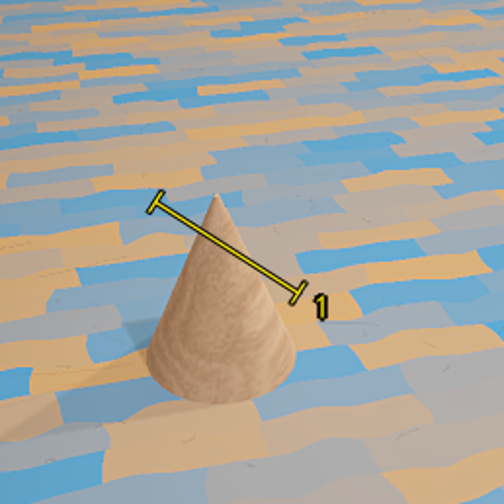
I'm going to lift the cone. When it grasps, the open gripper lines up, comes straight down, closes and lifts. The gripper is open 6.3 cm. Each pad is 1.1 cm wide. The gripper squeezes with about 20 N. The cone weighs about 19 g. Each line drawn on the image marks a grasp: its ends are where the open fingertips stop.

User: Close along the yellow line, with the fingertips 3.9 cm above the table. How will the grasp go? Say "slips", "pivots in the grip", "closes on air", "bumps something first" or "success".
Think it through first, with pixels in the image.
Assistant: Open fingertips: (155, 202) and (298, 293)
Way in: clear.
The fingers overlap it by 1.5 cm from their tips.
Width at the pads: 1.3 cm
Once gripped, the pads press on it about 20° from head-on.
Weight: about 19 g
Center of mass: (220, 316), 0.1 cm horizontally from the middle of where it's gripped
The pads can hold that.
Answer: success
